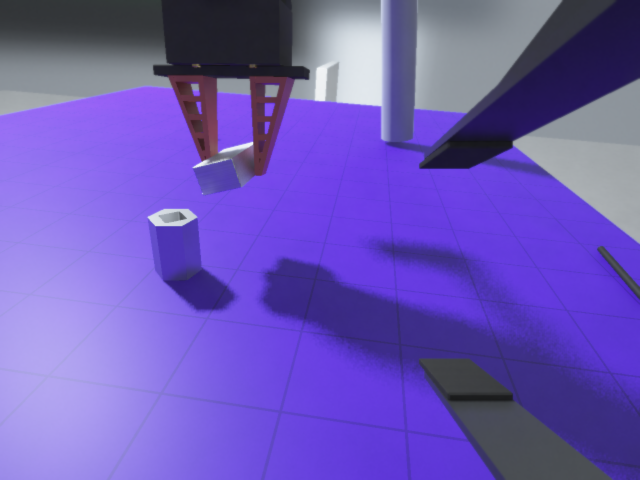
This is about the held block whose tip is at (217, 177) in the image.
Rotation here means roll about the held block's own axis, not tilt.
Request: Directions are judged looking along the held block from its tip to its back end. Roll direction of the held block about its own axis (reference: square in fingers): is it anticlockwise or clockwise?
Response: anticlockwise
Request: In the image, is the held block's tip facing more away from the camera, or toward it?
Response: toward
